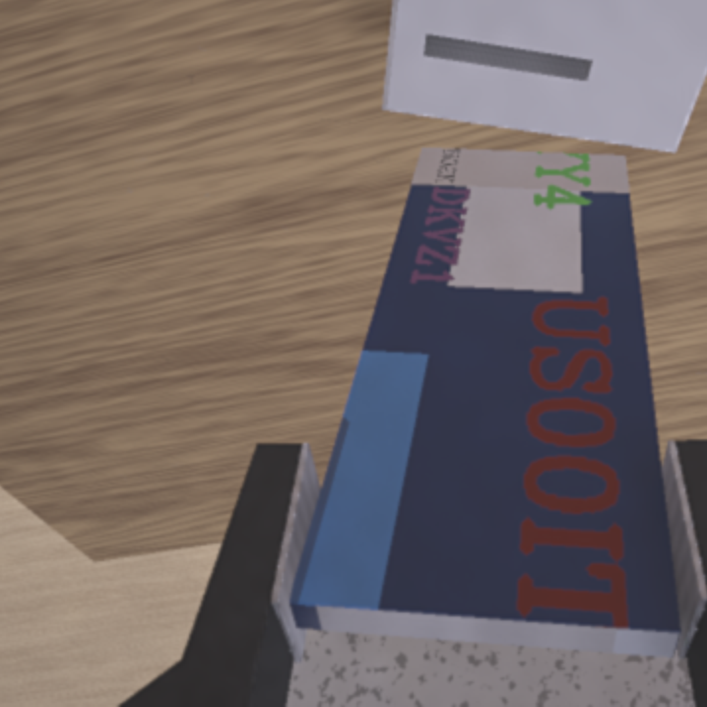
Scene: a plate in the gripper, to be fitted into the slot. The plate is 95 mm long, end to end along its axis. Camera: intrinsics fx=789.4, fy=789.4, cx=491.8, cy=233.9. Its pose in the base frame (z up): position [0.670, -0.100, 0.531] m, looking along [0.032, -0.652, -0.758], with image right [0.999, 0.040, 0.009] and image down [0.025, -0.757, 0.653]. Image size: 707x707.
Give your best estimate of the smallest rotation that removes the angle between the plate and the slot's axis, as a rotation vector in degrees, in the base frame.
[4, 5, 0]

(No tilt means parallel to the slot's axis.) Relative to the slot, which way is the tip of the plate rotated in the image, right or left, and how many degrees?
Right, 4.5 degrees

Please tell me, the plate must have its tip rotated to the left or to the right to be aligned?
To the left.

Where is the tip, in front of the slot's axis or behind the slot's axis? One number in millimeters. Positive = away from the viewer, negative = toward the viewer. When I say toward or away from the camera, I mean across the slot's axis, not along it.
0

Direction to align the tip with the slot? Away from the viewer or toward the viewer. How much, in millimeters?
0 mm

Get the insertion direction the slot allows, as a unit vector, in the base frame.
[0.00, 0.00, -1.00]

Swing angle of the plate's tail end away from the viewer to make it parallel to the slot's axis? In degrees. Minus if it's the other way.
5.0

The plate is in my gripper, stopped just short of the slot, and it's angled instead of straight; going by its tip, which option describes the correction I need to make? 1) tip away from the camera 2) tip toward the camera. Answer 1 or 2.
2

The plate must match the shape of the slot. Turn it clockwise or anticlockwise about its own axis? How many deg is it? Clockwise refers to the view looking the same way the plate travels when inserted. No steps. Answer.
10.2 degrees clockwise

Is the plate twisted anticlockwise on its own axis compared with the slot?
yes

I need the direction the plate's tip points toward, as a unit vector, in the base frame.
[0.09, -0.08, -0.99]

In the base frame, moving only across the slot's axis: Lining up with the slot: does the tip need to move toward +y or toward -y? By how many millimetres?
0 mm

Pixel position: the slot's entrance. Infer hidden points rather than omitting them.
[508, 58]

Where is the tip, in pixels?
[522, 162]

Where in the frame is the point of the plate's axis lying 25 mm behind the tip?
[516, 235]

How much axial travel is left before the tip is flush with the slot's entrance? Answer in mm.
44 mm

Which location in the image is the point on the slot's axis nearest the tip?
[513, 163]

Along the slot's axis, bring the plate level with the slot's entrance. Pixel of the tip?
[515, 57]

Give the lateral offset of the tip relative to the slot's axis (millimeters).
2
